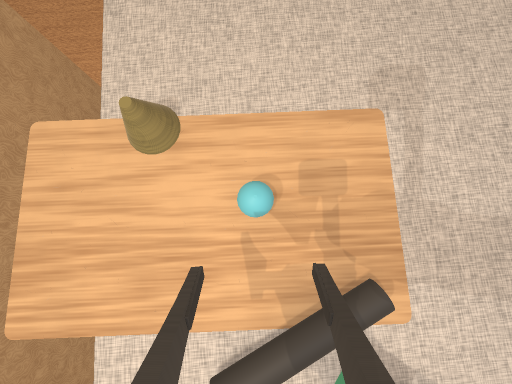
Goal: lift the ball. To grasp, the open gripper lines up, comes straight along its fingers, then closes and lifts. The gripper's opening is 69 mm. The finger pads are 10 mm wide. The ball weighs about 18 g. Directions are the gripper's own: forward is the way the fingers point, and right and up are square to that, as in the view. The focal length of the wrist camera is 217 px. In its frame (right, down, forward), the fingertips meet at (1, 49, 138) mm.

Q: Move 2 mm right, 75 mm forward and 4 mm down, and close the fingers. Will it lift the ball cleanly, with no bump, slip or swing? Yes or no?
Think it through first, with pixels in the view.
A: Open fingertips: (222, 213) and (294, 211)
Their height above the table: 39 mm
Way in: clear.
Between the pads: nothing. They close 6 mm short of it.
Answer: No
